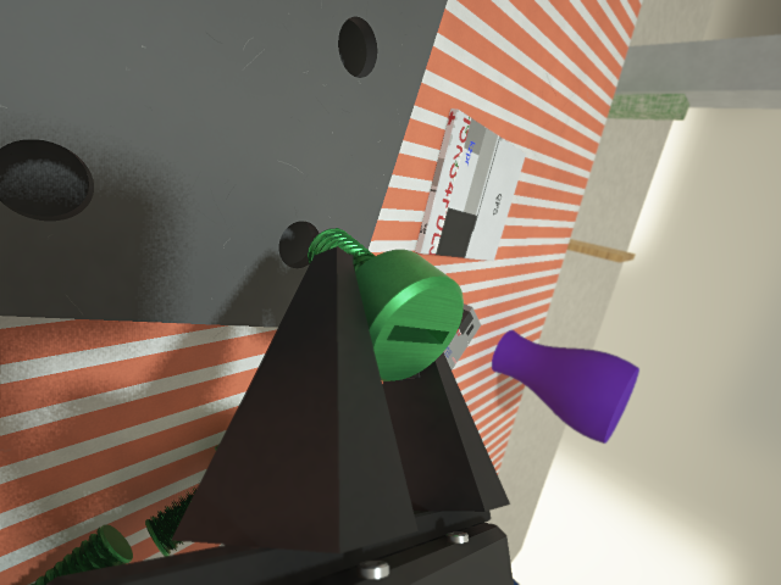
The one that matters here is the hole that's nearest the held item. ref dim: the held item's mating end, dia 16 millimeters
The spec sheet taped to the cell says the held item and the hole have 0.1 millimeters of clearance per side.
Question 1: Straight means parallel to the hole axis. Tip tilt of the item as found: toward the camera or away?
As found, the tip is tilted 3° away from the camera.
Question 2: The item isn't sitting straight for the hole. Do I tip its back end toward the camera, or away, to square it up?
Away
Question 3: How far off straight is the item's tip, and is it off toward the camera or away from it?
3°, away from the camera
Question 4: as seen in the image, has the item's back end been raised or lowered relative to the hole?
it's been lowered.
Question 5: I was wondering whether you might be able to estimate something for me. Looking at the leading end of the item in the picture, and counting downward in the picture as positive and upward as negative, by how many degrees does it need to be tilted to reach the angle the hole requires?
+13°
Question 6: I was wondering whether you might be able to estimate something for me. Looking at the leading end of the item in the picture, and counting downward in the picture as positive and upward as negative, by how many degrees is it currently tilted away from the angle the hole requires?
-13°
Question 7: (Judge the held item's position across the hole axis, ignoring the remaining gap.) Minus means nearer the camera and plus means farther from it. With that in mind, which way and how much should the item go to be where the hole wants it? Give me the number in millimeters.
-0.9 mm
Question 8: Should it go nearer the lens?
Yes
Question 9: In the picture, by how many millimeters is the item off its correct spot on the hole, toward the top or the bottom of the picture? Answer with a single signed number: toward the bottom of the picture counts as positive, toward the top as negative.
-2.1 mm
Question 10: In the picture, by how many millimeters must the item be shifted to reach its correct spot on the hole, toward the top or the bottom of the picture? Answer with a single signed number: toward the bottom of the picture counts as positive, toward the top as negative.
+2.1 mm
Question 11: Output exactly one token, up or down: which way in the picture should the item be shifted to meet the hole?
down
